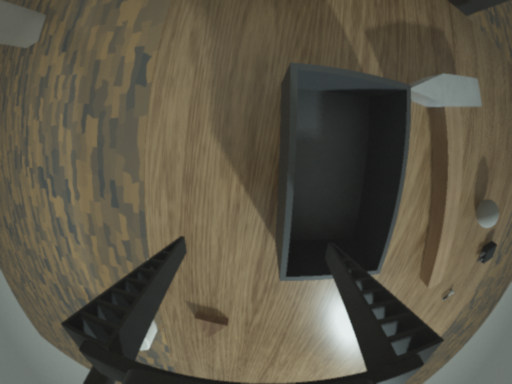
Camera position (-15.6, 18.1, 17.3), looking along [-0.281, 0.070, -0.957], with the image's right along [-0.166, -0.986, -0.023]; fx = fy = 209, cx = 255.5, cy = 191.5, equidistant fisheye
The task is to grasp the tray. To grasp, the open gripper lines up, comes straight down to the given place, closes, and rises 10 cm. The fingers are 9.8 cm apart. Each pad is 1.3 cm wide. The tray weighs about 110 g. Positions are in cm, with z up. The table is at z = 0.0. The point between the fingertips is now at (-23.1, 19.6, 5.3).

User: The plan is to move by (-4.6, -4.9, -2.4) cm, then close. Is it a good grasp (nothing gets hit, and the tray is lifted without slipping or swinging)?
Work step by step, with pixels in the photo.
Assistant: Open fingertips: (265, 269) and (369, 266)
Their height above the table: 2.9 cm
Way in: clear.
Between the pads: nothing. They close 0.4 cm to the side of it.
Answer: No.
